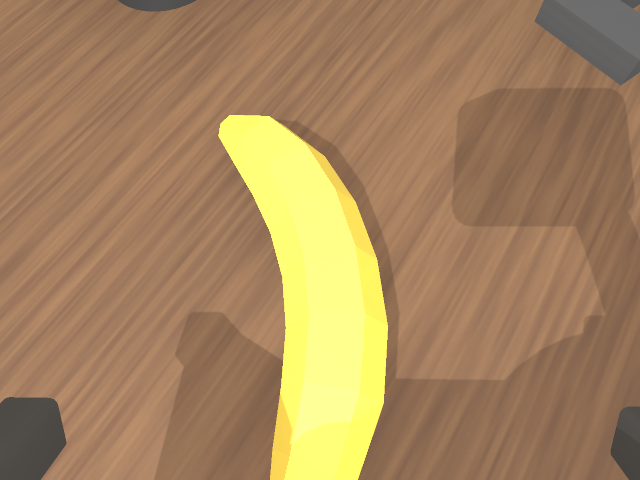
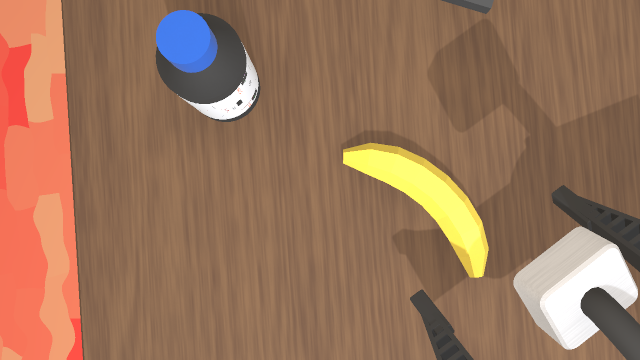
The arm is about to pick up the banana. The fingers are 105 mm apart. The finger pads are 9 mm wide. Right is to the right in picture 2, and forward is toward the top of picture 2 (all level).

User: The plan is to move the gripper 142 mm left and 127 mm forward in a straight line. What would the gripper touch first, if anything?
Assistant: The bottle
